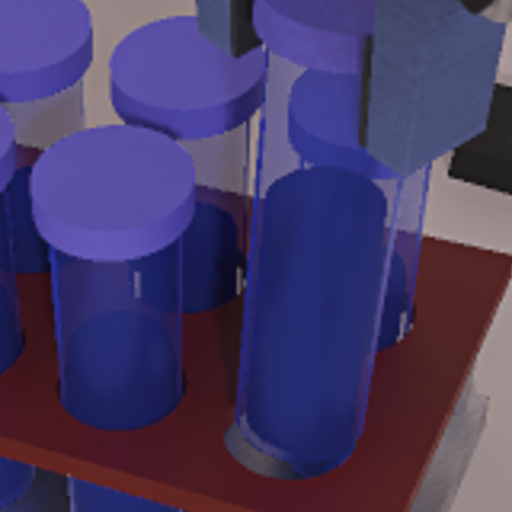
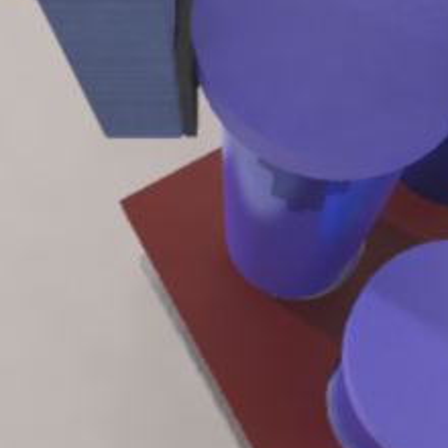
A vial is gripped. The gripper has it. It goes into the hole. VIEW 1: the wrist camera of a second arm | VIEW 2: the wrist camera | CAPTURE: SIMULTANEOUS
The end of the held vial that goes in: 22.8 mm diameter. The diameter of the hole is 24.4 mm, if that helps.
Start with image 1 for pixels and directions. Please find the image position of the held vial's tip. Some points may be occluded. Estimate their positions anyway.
(298, 421)

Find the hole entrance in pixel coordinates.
(290, 429)

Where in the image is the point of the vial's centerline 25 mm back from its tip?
(311, 315)

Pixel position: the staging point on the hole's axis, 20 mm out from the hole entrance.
(295, 349)

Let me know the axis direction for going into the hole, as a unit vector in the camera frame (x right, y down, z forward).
[0.10, 0.61, 0.79]

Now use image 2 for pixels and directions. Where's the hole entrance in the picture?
(296, 230)

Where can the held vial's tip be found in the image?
(291, 232)

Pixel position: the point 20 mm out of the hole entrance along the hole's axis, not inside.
(302, 194)

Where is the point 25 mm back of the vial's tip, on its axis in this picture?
(300, 195)

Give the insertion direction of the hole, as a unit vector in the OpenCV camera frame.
[0.00, 0.42, 0.91]

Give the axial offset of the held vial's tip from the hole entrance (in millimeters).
2.2

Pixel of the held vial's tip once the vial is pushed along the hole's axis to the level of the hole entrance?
(291, 236)

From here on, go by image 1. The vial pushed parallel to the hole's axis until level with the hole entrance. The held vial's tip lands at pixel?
(298, 429)

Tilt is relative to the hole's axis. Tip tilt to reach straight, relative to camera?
2° away from the camera.

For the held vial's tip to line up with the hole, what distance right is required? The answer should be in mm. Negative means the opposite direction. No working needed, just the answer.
-1.4

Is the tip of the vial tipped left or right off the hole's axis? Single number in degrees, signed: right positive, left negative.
-2

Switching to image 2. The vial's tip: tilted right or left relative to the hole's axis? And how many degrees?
1 degree left

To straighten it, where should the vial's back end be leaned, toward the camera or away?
It should be leaned away from the camera.

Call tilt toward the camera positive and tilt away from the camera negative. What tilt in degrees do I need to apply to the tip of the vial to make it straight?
+3°
